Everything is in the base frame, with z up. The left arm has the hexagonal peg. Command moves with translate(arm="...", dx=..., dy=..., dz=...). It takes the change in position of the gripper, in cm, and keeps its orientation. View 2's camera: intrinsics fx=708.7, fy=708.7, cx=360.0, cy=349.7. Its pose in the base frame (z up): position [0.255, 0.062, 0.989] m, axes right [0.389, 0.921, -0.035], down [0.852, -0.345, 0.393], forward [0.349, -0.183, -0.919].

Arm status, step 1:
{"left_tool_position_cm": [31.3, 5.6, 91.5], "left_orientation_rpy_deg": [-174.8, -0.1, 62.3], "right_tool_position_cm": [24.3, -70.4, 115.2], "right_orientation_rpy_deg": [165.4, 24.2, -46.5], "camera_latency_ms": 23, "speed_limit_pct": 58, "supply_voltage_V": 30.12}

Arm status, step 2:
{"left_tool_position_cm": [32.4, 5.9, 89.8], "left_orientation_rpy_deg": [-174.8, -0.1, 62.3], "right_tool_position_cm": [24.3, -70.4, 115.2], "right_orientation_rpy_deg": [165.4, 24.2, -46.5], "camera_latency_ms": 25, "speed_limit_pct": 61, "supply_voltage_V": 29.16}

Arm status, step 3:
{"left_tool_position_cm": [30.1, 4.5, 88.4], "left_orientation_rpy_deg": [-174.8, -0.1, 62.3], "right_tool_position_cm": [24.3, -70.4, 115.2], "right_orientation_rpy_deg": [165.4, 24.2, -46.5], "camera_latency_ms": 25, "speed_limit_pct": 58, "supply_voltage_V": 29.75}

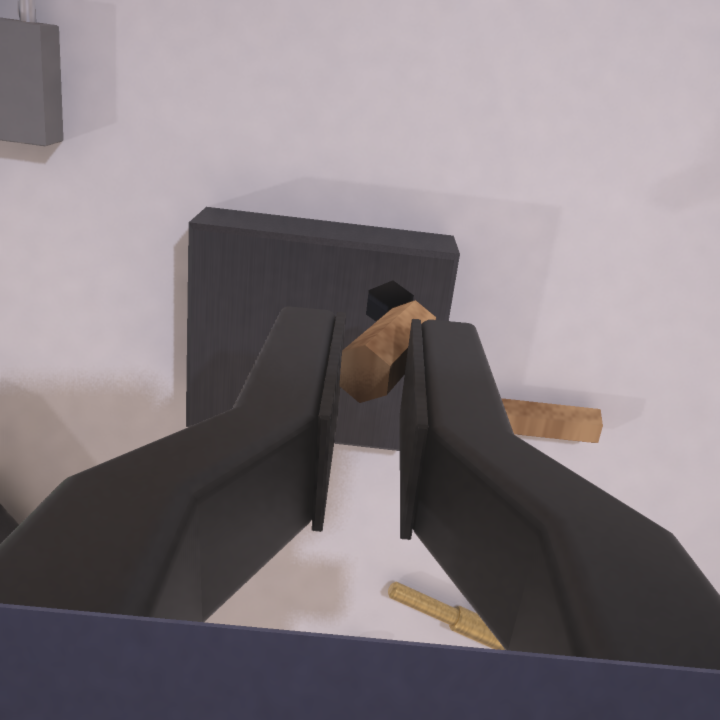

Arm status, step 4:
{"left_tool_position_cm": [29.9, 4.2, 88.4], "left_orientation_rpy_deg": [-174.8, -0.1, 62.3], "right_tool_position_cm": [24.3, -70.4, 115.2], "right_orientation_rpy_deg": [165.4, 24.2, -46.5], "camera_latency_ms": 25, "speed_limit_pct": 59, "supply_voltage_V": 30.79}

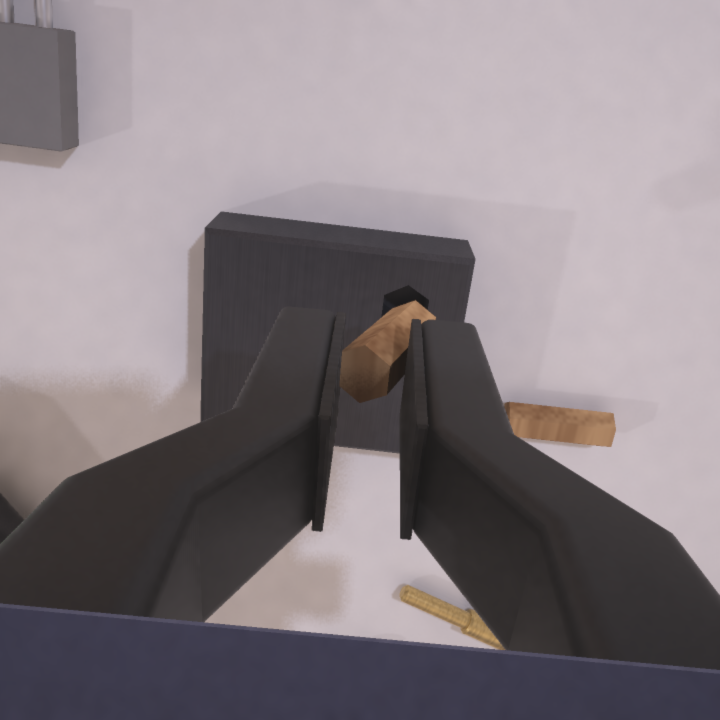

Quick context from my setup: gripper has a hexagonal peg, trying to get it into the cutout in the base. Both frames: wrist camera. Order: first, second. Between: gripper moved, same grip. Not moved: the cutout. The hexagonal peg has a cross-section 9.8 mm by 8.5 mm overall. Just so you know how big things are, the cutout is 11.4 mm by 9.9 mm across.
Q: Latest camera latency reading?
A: 25 ms

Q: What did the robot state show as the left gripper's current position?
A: [29.9, 4.2, 88.4]

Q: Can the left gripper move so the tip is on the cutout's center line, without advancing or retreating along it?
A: translate(arm="left", dx=0.5, dy=-0.3, dz=0.0)
